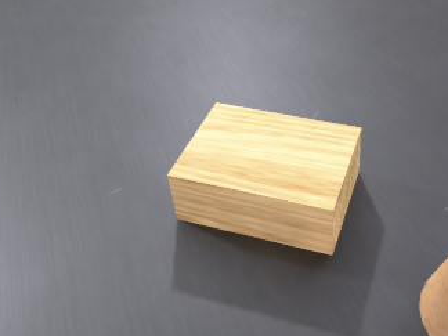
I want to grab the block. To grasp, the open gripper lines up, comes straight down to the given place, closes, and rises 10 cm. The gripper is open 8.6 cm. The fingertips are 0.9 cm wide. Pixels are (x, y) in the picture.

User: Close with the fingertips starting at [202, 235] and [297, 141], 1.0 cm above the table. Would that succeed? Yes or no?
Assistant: Yes
